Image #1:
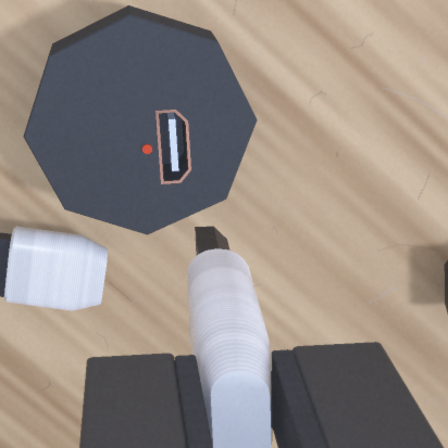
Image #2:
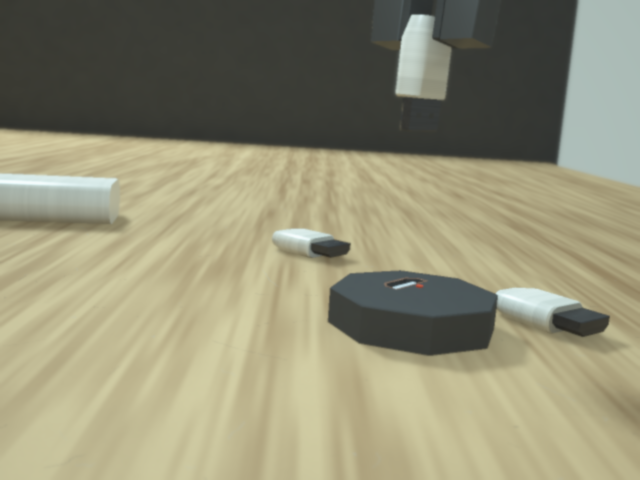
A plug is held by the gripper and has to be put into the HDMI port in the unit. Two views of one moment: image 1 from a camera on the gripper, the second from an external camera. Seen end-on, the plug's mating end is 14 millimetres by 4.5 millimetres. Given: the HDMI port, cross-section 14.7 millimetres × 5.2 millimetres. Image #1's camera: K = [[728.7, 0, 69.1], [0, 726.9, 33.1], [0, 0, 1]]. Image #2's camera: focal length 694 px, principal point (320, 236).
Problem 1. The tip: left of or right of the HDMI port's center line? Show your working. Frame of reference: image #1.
Tip at (212, 269), HDMI port at (174, 146)
Gap along the axis ≈ 43.3 mm
Pushed straight in, it lands at (182, 155)
Its miss has a component of 6.2 px right
Scale that way ≈ 4.98 px/mm
Offset = 6.2 / 4.98 = 1.2 mm
Answer: right

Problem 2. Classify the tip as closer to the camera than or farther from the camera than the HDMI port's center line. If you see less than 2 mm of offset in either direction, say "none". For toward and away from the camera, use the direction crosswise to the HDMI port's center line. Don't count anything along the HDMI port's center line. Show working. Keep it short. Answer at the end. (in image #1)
Image #1: tip at (212, 269), HDMI port at (174, 146)
Image #2: tip at (416, 130), HDMI port at (403, 282)
Let g be the gap along the axis, d the offset away from image #1's camera, and s the offset to the right in image #1
s ≈ 1.2 mm
In image #1 it looks 18.3 mm out along the axis: 0.37 g + 0.93 d - 0.01 s = 18.3
In image #2 it looks 42.6 mm out along the axis: 0.97 g + 0.22 d + 0.1 s = 42.6
Solving: g = 43.2 mm, d = 2.5 mm
Answer: farther

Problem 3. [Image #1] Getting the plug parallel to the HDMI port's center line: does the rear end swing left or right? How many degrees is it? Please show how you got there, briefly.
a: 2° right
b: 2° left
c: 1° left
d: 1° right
Tip at (212, 269)
30 mm back along its center line: (241, 422)
If it were straight, that would be at (253, 423)
The difference has a component of 11.5 px left
At about 9.66 px/mm, that's 11.5 / 9.66 = 1.2 mm
Its rear end leans asin(1.2 / 30) = 2° that way, so its tip points right
Answer: a

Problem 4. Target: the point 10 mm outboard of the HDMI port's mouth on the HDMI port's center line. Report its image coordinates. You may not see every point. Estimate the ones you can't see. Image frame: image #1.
(178, 166)

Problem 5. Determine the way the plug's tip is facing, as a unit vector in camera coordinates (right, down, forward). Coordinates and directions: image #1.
[0.09, -0.22, 0.97]

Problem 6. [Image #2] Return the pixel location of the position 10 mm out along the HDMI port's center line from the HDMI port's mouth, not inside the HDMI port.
(406, 248)

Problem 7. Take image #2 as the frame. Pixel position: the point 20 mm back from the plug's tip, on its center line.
(425, 56)

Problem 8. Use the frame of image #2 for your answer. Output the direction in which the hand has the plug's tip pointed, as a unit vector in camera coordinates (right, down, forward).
[-0.09, 0.97, 0.22]

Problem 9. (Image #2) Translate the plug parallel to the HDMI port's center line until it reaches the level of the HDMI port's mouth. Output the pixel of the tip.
(403, 280)

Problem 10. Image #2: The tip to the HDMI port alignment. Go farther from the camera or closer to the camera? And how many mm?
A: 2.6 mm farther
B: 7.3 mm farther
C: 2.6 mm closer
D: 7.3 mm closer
C
